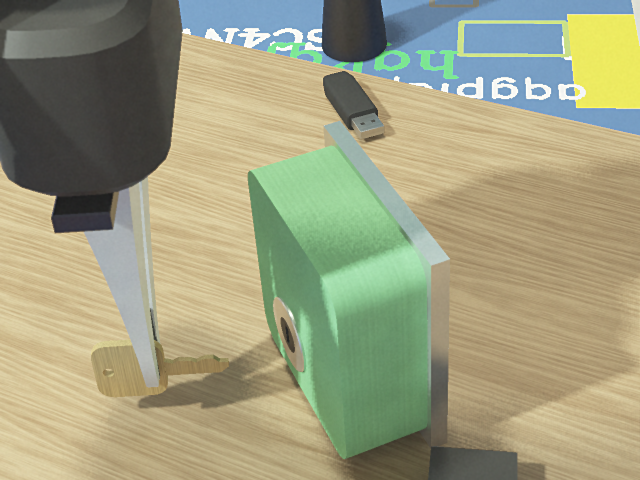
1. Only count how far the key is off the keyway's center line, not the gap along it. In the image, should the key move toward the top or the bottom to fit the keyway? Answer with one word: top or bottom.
top
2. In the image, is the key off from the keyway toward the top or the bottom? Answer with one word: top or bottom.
bottom
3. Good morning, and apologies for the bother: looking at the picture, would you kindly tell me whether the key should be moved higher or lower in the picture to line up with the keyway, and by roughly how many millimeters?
Higher, by 2.2 mm
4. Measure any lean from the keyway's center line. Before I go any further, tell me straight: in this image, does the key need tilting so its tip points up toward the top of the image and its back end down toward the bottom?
Yes
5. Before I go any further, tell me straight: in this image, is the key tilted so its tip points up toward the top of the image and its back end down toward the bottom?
No
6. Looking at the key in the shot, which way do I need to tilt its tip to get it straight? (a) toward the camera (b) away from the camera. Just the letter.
b
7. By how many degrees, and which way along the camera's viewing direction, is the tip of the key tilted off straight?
14° toward the camera
